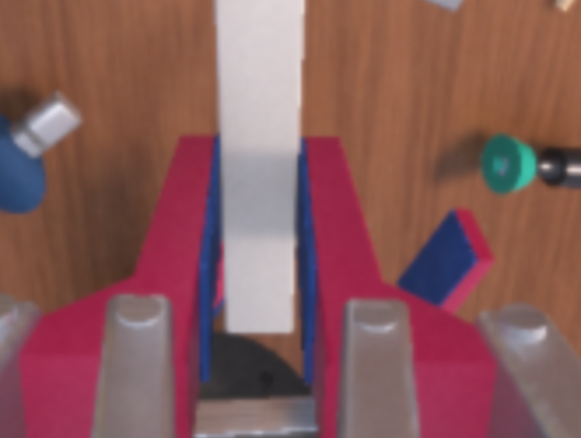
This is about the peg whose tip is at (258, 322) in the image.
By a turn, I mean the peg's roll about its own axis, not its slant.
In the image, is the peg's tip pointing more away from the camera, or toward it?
away

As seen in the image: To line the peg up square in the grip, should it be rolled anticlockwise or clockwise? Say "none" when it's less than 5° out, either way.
none
